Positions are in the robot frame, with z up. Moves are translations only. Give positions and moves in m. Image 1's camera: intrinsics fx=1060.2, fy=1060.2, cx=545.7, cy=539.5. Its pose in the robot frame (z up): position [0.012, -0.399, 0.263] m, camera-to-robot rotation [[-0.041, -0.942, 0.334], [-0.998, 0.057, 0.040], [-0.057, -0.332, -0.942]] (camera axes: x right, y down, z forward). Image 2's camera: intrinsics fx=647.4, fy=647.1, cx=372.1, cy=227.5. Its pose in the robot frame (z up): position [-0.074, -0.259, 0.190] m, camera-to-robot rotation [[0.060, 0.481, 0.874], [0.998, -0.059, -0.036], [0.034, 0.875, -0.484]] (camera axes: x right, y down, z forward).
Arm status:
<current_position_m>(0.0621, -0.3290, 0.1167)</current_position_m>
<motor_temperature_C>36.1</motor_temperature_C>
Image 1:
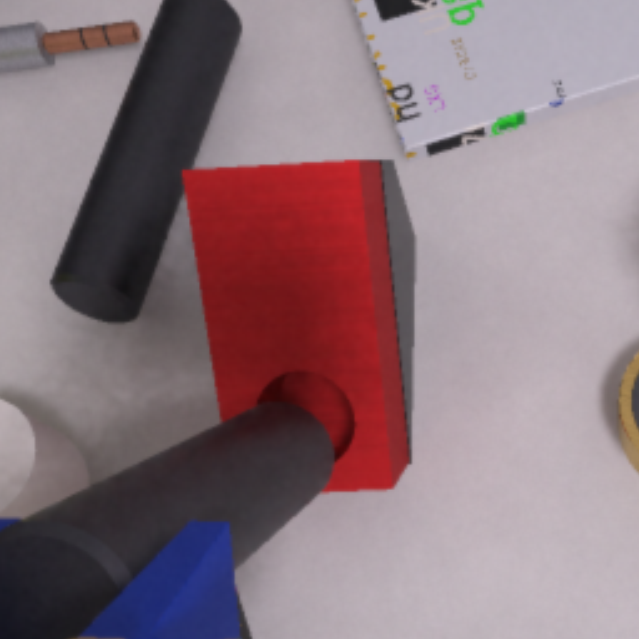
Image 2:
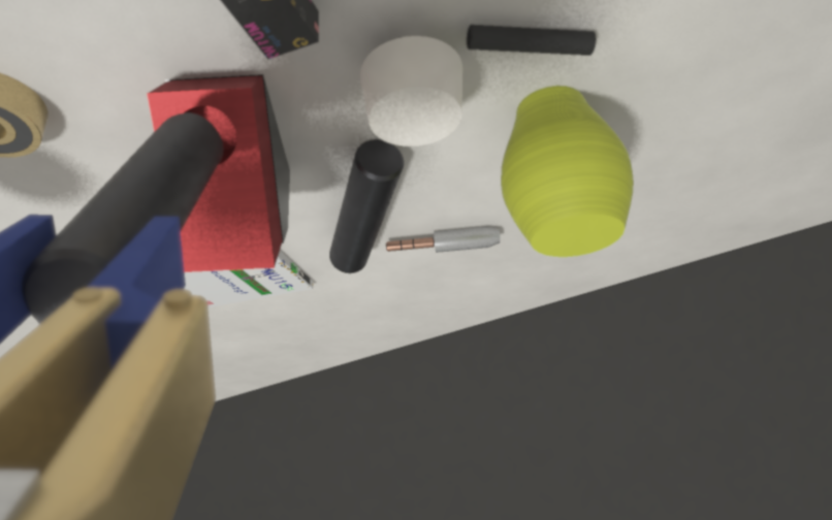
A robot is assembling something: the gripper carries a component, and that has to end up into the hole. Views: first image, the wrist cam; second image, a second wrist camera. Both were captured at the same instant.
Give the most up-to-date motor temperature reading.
36.1 C

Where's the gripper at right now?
(0.0621, -0.3290, 0.1167)

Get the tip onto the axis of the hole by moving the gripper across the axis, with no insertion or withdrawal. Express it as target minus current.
(0.0023, -0.0001, 0.0018)
